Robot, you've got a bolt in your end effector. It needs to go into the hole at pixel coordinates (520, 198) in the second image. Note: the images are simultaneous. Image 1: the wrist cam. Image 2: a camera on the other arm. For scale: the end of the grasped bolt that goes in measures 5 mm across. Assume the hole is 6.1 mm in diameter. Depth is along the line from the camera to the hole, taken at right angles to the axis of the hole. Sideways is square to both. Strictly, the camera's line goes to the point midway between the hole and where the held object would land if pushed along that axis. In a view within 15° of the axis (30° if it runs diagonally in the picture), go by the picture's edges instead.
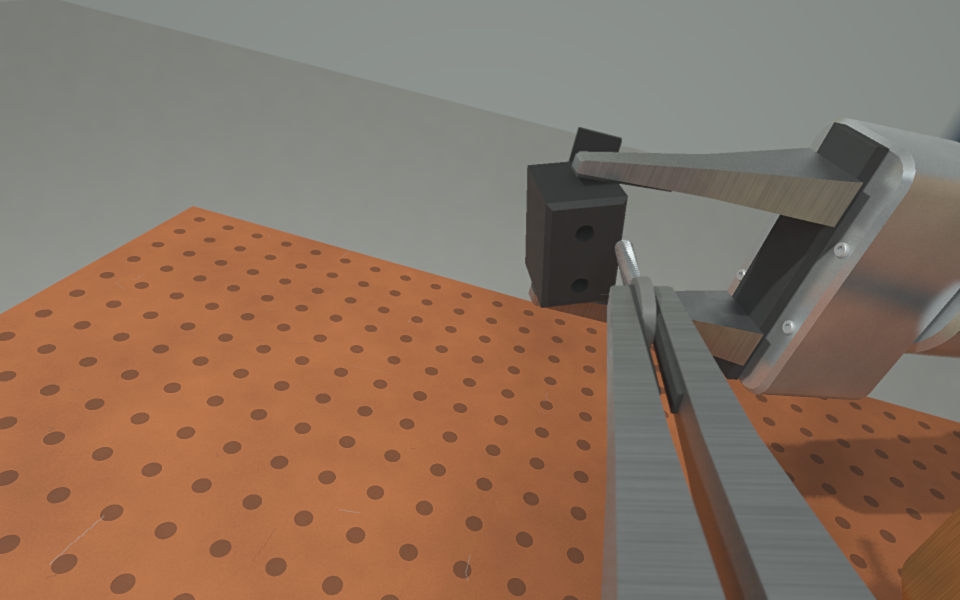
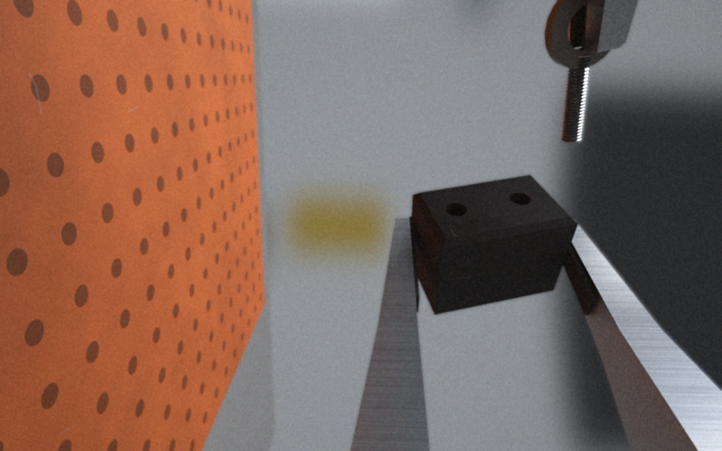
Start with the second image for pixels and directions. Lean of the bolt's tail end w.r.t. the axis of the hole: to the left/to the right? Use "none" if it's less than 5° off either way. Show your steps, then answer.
Leading end at (570, 140)
20 mm back along its center line: (579, 60)
If it were straight, that would be at (594, 63)
The difference has a component of 14.6 px to the left
At about 4.65 px/mm, that's 14.6 / 4.65 = 3.1 mm
Its tail end leans asin(3.1 / 20) = 9° that way, so its leading end points to the right
=> left

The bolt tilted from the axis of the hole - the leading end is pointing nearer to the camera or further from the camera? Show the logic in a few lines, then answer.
If it were straight, the bolt would be seen about 63° from end-on
It's seen about 69° from end-on
Its tail end leans 69 - 63 = 6° further from the camera, so its leading end points nearer to the camera
=> nearer
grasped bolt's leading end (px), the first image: (623, 246)
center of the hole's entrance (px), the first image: (585, 233)
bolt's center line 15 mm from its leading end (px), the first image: (632, 281)
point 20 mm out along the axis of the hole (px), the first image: (604, 269)
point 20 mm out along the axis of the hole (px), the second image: (535, 138)
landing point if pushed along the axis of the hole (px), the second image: (551, 203)
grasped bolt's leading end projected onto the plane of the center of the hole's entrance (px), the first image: (601, 211)
